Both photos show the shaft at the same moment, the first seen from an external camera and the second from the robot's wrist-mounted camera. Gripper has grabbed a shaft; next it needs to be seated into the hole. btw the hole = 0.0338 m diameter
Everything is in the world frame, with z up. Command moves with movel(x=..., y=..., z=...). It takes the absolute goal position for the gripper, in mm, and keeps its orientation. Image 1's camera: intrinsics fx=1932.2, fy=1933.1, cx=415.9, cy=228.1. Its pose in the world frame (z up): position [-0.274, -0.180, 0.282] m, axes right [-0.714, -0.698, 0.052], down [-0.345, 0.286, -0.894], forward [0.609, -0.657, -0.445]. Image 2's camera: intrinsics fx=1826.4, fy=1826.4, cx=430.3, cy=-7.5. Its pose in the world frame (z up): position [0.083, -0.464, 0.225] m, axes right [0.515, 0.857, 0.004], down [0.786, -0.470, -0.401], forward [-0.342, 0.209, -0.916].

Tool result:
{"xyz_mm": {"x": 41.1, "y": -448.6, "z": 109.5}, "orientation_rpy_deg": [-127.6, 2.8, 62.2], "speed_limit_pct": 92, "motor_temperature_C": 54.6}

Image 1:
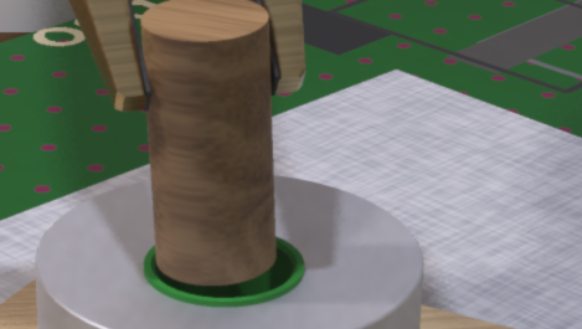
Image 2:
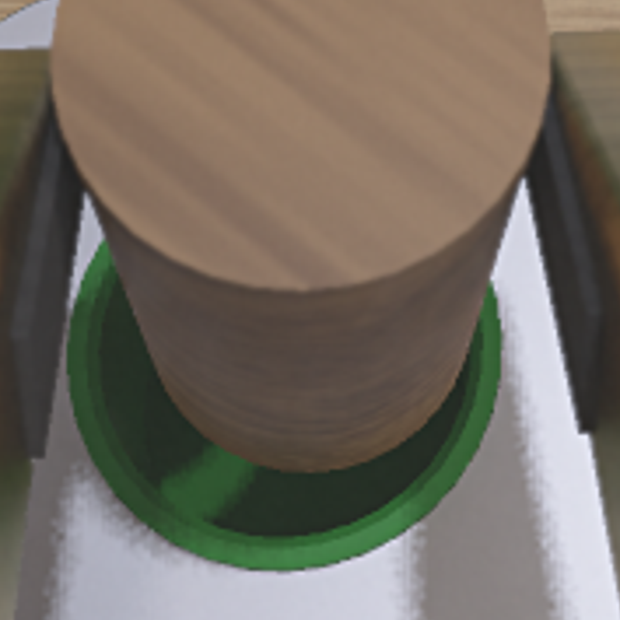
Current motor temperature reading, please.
54.6 C
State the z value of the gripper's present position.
109.5
